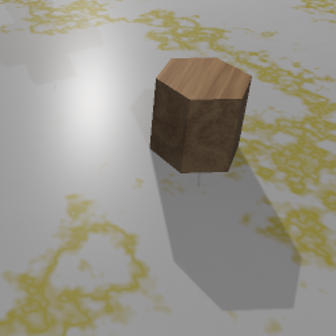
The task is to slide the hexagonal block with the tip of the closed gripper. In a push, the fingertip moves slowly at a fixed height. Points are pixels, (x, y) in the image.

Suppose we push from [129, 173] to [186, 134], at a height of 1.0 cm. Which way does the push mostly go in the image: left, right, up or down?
right

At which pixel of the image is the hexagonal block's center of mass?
[198, 113]

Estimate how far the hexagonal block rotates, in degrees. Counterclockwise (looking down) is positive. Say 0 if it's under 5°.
0
